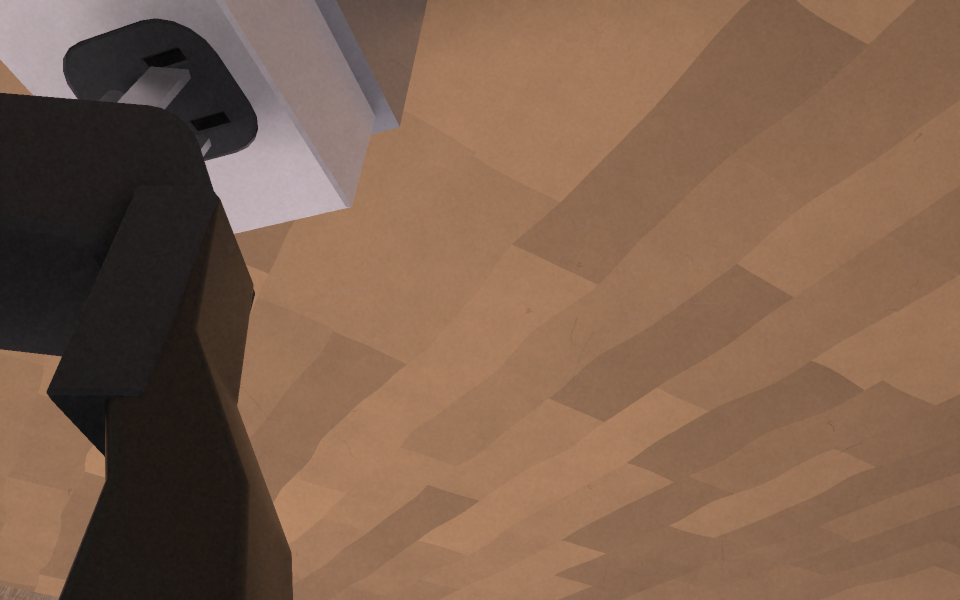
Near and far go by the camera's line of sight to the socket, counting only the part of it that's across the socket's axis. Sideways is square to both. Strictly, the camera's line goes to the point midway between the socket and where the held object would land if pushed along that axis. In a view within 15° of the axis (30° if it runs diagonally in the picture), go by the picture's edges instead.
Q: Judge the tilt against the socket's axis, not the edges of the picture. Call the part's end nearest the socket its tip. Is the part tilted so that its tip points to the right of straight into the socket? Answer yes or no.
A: yes
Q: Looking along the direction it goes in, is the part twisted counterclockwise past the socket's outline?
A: No.
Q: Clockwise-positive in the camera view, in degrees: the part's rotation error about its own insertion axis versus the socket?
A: 19°
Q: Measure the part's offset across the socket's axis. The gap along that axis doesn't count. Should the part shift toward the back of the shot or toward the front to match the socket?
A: Toward the back
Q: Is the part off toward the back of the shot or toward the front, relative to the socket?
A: Toward the front
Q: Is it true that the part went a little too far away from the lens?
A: No
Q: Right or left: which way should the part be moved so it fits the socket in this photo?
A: right
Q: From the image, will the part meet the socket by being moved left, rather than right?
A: No
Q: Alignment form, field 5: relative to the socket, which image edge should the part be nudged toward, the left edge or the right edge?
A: Right edge
